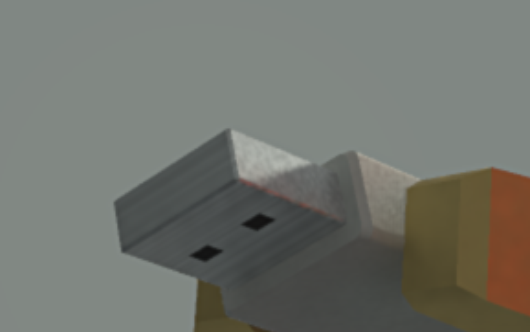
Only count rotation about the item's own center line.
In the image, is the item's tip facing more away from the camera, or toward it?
Toward
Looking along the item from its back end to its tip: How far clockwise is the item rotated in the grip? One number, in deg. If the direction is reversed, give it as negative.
+19
